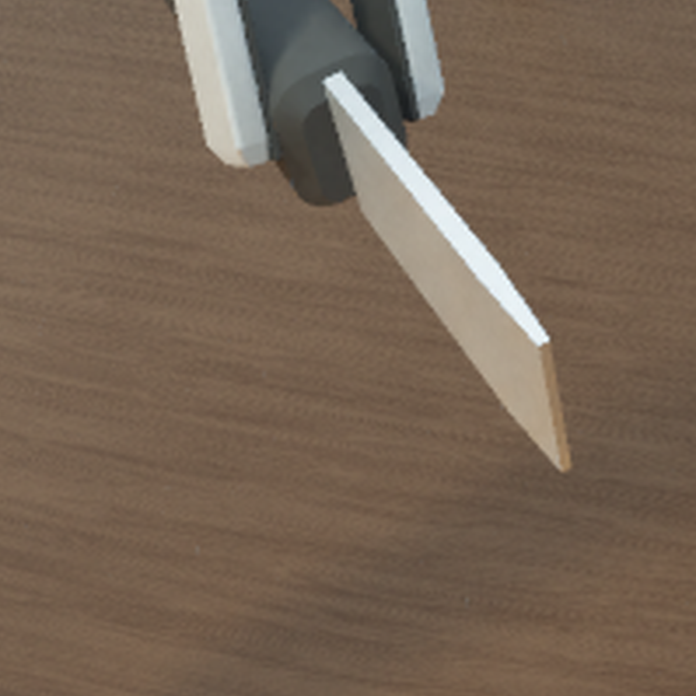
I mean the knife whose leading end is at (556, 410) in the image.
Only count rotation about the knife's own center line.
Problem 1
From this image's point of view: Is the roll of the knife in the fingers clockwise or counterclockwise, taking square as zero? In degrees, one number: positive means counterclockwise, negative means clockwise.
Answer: 16
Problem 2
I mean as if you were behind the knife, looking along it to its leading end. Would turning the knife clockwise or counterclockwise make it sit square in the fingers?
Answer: Counterclockwise
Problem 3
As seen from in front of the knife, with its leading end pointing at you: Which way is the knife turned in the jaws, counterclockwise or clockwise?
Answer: Counterclockwise
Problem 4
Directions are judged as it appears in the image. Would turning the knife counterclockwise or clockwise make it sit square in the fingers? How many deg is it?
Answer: Clockwise, 16°
